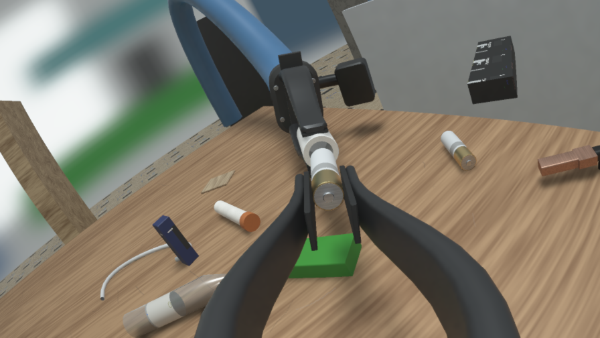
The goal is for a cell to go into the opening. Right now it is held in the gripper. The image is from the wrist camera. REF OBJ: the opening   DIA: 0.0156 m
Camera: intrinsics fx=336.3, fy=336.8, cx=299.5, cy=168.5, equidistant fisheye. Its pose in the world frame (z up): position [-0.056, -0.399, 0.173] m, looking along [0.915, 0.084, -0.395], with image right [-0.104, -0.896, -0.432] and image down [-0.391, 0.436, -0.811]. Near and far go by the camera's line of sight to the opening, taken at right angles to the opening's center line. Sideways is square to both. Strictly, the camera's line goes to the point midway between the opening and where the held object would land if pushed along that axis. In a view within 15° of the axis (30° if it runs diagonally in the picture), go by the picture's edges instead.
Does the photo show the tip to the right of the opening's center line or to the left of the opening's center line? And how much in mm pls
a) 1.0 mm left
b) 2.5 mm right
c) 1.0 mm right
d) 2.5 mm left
a
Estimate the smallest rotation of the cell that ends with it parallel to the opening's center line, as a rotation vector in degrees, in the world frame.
[0, -4, 5]
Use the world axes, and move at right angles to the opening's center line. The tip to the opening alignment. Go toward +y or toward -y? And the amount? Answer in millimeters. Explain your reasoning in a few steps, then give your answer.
Move to the right ≈ 1.0 mm, along [0.00, -1.00, -0.02]
Move further from the camera ≈ 3.4 mm, along [-0.01, 0.02, -1.00]
y: 1.0 × -1.0 + 3.4 × 0.02 = -0.9 mm
=> -y, 0.9 mm
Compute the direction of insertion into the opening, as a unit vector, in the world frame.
[1.00, 0.00, -0.01]
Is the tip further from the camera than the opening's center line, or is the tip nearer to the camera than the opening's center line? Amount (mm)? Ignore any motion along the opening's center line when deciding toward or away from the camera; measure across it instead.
Nearer, 3.4 mm
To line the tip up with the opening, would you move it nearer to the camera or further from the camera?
Further
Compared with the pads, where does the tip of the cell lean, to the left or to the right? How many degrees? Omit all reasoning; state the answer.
0°
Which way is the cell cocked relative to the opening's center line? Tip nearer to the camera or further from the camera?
Further
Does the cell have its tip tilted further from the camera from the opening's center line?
Yes
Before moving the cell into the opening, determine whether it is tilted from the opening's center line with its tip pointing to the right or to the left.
Right
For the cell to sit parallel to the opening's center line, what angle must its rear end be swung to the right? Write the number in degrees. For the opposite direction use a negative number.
5
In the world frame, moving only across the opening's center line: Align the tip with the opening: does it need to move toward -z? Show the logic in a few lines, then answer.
Move to the right ≈ 1.0 mm, along [0.00, -1.00, -0.02]
Move further from the camera ≈ 3.4 mm, along [-0.01, 0.02, -1.00]
z: 1.0 × -0.02 + 3.4 × -1.0 = -3.4 mm
=> Yes
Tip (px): [322, 159]
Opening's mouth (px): [321, 152]
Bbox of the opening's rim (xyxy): [309, 141, 333, 164]
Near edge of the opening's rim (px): [316, 142]
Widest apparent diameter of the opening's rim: 24 px
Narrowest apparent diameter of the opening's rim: 22 px
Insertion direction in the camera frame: [-0.10, -0.38, 0.92]
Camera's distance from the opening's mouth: 21.5 cm
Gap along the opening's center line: 19.2 mm
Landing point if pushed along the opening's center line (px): [317, 148]
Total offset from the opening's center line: 3.6 mm
